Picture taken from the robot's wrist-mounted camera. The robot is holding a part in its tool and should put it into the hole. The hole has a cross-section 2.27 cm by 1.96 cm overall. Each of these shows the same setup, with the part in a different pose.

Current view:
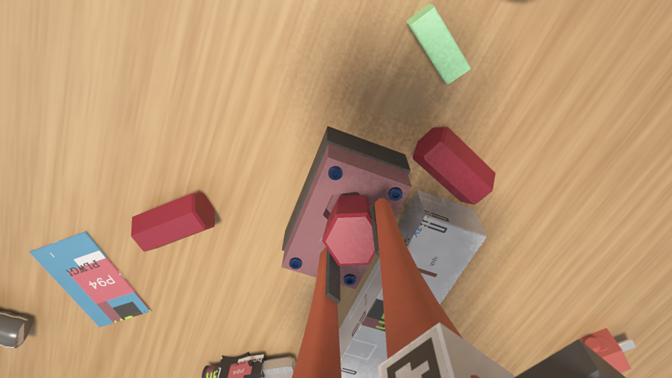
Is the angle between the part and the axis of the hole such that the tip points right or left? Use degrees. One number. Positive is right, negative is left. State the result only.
1
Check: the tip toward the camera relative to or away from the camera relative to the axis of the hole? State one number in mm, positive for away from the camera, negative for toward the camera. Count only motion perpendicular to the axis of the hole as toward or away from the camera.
-0.4
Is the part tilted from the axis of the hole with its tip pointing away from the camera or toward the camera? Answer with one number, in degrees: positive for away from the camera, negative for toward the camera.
20
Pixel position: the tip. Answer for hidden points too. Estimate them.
(353, 216)
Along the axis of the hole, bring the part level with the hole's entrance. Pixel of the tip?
(352, 210)

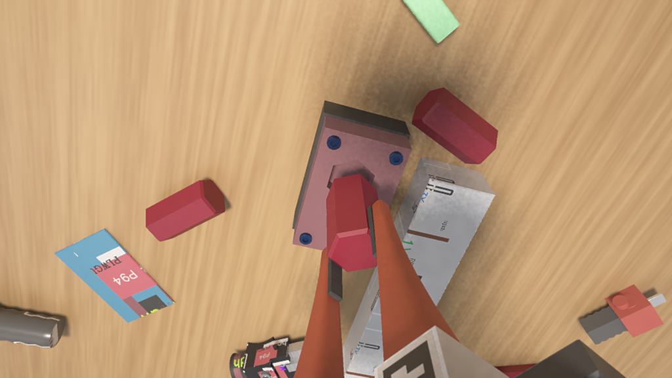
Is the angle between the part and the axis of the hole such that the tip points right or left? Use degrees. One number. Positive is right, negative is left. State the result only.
-1
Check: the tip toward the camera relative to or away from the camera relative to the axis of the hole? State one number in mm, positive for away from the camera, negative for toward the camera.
-0.1
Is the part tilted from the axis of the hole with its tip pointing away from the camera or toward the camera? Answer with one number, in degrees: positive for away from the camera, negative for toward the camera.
-4
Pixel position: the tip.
(351, 193)
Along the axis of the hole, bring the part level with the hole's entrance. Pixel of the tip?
(350, 181)

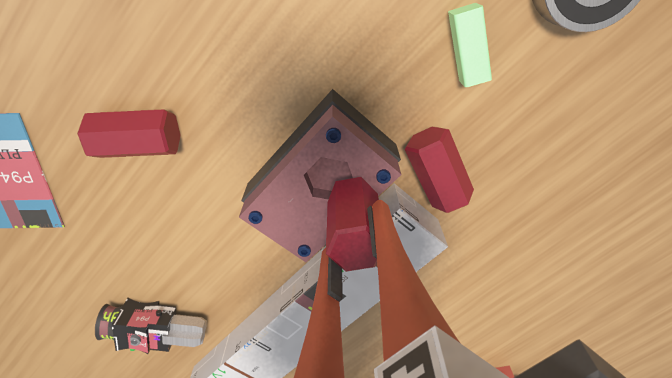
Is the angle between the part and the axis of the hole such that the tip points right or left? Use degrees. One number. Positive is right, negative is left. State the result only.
0
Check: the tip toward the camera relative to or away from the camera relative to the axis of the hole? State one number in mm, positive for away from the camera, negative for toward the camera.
8.0
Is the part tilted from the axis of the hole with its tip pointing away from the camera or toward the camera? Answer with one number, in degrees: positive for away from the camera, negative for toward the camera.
0
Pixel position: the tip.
(352, 196)
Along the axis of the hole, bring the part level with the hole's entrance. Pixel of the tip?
(352, 195)

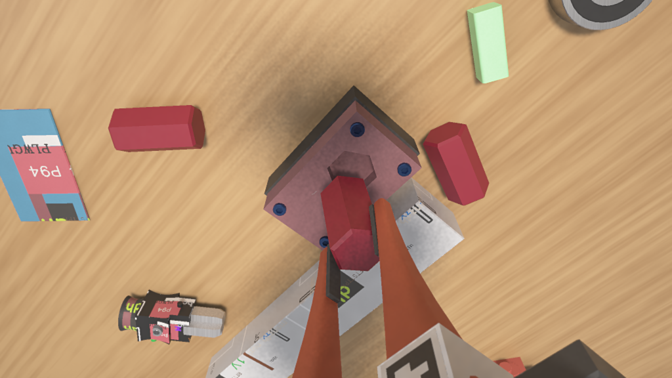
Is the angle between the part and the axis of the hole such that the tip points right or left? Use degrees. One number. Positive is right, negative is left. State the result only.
-7
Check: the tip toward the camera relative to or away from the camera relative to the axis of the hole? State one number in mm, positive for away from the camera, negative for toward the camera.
5.8
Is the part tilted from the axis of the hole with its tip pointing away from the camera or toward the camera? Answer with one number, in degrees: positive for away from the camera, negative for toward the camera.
-4
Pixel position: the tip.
(345, 194)
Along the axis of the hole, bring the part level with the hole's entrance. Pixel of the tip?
(344, 184)

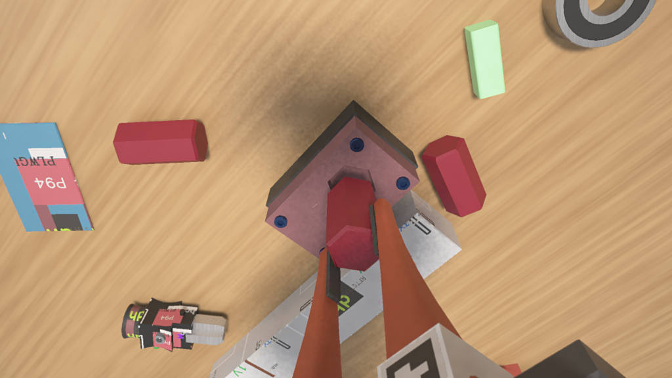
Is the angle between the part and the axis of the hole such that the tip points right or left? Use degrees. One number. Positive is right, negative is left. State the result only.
0
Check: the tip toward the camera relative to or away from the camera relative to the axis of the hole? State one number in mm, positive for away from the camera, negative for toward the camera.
0.0
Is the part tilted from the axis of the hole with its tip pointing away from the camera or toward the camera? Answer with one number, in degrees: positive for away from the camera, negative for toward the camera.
0
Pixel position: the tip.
(352, 196)
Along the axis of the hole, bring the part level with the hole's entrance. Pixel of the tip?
(351, 186)

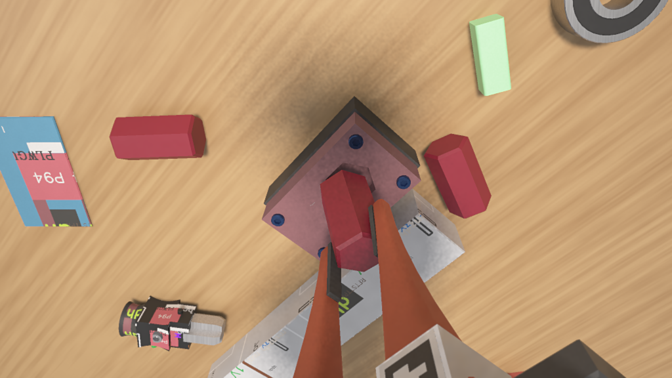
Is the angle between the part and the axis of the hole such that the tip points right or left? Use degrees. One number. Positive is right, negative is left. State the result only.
-12
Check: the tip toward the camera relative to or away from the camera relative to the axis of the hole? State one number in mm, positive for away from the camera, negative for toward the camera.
-1.1
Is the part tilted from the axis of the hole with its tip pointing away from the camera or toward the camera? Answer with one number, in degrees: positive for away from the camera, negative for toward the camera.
-11
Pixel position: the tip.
(342, 188)
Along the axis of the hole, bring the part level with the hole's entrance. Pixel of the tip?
(343, 182)

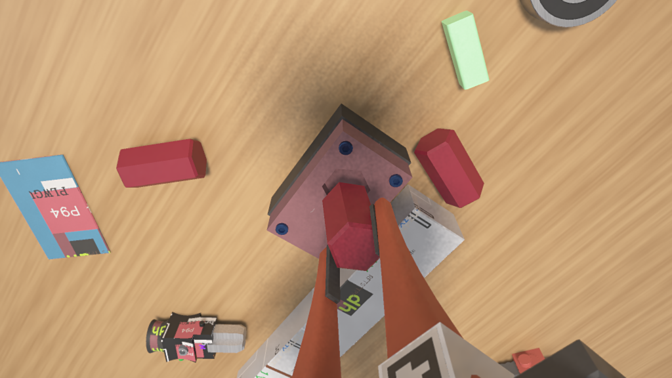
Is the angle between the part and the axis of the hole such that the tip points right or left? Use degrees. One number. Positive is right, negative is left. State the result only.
-5
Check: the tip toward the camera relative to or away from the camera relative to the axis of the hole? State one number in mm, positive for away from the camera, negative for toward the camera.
0.1
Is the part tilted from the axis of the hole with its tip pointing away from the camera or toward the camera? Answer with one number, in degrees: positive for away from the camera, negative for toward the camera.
6
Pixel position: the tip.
(346, 202)
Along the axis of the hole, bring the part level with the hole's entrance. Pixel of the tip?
(346, 188)

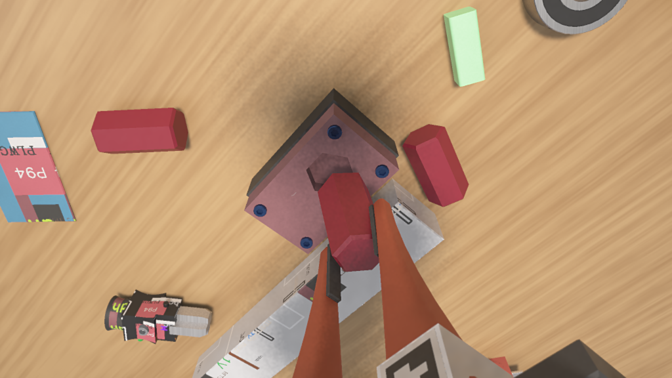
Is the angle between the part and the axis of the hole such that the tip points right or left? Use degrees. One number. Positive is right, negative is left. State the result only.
-10
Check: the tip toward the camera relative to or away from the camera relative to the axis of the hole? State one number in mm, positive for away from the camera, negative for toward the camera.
1.1
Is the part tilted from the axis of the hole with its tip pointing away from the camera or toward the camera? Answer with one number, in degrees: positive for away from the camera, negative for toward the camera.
-10
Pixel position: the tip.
(342, 189)
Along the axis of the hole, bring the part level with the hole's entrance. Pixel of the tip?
(342, 176)
